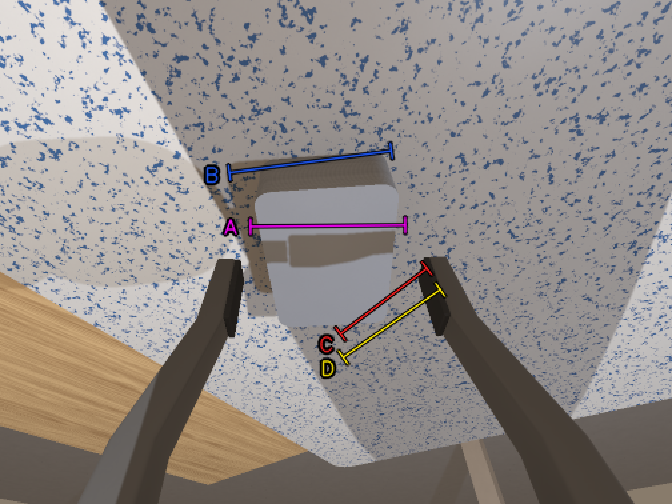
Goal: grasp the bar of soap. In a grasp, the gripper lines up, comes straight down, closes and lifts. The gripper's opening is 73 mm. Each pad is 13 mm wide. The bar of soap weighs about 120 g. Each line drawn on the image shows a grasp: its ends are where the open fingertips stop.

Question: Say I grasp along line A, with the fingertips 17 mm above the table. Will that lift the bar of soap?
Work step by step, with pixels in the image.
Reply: Open fingertips: (250, 226) and (405, 225)
Way in: clear.
The fingers overlap it by 10 mm from their tips.
Width at the pads: 59 mm
Once gripped, the pads press on it head-on.
Weight: about 120 g
Center of mass: (328, 249), 18 mm horizontally from the middle of where it's gripped
The pads can hold that.
Answer: Yes
